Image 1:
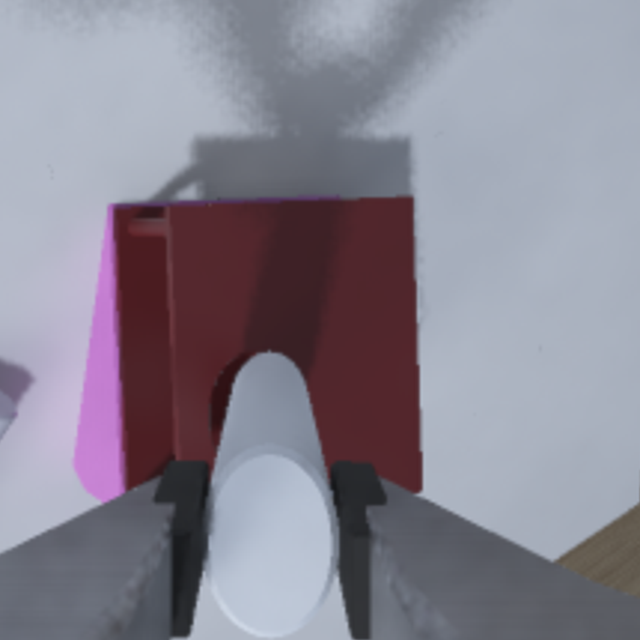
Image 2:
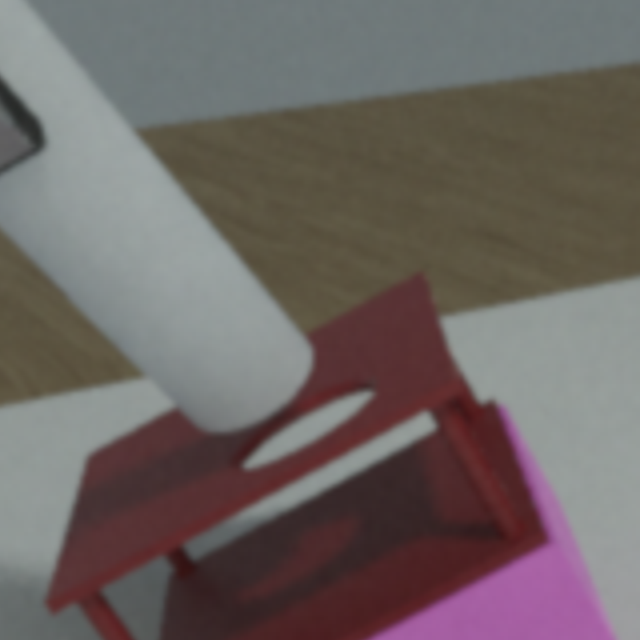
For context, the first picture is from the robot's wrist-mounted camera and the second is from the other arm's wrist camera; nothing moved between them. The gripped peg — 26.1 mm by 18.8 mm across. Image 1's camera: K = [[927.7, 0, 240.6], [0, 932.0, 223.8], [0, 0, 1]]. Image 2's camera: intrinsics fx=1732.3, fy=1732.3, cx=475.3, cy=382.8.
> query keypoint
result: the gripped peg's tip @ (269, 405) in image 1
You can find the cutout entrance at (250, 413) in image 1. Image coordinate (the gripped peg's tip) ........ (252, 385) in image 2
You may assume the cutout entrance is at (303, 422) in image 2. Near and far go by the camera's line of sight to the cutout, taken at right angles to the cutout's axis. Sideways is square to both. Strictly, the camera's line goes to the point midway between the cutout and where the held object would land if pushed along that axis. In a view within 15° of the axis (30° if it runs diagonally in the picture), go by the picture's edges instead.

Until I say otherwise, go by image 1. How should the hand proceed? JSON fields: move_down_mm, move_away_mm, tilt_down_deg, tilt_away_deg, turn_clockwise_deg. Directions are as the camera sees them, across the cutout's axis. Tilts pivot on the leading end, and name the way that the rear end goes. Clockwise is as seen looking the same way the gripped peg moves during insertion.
{"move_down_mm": 3.3, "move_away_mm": 2.8, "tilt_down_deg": -10, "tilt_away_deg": 30, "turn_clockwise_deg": -3}

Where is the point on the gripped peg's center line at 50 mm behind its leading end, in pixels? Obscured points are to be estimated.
(269, 454)

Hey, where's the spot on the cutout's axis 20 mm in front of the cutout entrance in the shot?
(294, 428)

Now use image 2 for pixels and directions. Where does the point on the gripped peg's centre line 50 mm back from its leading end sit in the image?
(108, 225)

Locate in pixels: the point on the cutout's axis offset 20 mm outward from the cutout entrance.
(248, 333)

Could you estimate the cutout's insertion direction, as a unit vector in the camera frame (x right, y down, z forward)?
[0.47, 0.82, 0.32]

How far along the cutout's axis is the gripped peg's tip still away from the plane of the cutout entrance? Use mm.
11 mm

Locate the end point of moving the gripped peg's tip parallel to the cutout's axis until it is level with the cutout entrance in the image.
(284, 435)

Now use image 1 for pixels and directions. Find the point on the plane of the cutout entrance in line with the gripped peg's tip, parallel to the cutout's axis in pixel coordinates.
(245, 397)
